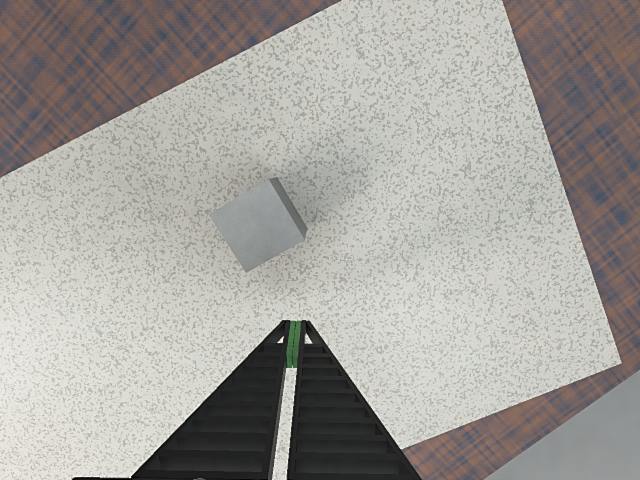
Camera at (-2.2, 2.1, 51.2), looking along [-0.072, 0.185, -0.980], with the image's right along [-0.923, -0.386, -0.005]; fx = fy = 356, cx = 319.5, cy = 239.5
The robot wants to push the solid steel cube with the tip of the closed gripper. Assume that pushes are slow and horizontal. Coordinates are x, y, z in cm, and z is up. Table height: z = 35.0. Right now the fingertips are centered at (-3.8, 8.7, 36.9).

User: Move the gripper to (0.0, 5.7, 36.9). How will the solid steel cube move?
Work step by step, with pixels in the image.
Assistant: The push goes from (296, 325) to (239, 230).
In the image, it goes mostly up.
The center of mass is at (262, 222).
The push's line passes left of the center of mass.
Pushing up, left of the center of mass, turns it clockwise.
Answer: It slides, and turns clockwise by about 45° (seen from above).

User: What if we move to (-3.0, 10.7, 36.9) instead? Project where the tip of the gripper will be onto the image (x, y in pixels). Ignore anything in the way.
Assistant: (262, 359)

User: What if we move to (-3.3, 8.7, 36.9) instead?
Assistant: (285, 321)
